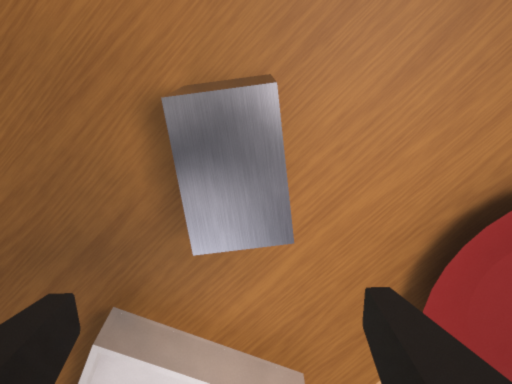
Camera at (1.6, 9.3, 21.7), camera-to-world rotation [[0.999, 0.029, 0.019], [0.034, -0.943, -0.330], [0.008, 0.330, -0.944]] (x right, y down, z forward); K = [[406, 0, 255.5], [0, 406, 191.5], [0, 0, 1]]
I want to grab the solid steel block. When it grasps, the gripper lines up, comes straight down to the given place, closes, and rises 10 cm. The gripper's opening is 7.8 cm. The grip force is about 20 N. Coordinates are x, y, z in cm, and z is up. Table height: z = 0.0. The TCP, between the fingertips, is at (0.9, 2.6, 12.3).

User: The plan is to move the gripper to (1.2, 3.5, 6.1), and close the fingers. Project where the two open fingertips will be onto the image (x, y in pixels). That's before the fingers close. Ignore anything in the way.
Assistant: (143, 201) and (333, 197)

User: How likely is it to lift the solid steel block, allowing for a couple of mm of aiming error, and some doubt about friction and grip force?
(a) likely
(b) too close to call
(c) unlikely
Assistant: c

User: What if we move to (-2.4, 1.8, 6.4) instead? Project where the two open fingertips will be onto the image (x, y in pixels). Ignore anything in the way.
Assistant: (58, 238) and (246, 235)

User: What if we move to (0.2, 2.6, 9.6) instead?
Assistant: (90, 261) and (323, 257)

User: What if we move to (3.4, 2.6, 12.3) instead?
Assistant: (168, 313) and (452, 308)

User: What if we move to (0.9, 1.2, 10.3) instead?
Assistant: (106, 310) and (340, 306)

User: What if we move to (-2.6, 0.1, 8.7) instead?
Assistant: (31, 307) and (238, 303)
